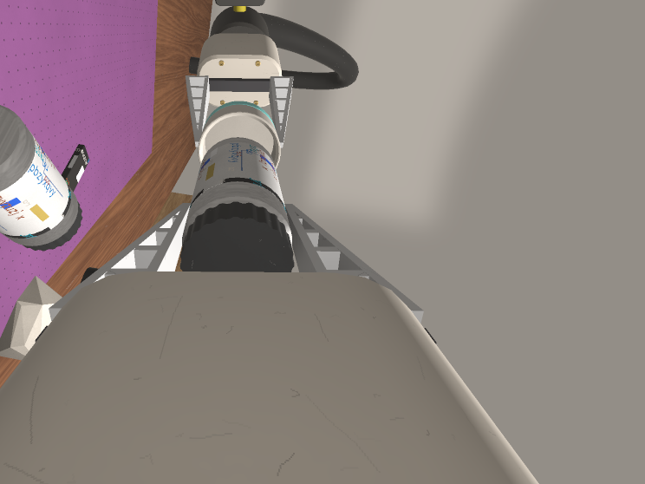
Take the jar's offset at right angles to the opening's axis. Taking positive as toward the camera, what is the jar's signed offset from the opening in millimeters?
-4.4 mm
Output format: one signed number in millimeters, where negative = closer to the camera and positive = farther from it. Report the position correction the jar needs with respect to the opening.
-4.4
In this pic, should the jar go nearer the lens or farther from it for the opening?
Nearer
